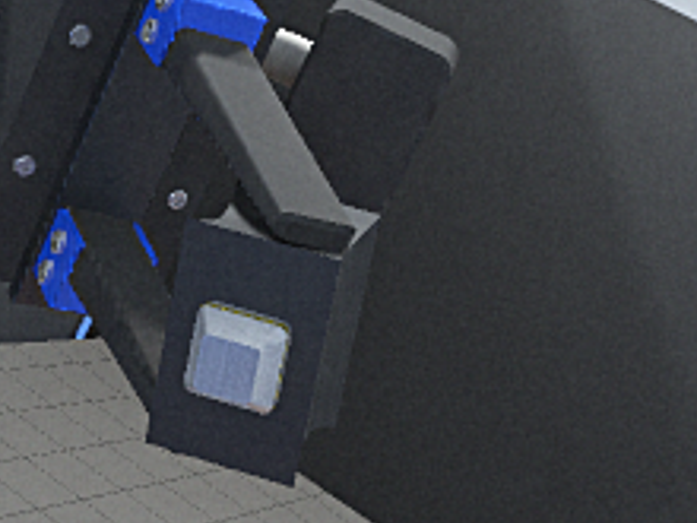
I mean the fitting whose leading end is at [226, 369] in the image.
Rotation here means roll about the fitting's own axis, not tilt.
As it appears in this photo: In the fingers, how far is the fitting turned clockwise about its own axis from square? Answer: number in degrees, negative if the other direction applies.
-13
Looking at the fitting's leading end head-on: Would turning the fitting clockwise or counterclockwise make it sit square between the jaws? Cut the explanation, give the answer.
clockwise
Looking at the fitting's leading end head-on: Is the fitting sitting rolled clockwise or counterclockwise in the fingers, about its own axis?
counterclockwise
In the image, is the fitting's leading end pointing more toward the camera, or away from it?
toward
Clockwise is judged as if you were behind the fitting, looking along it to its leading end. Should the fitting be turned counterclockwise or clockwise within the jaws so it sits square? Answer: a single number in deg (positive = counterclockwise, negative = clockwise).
13
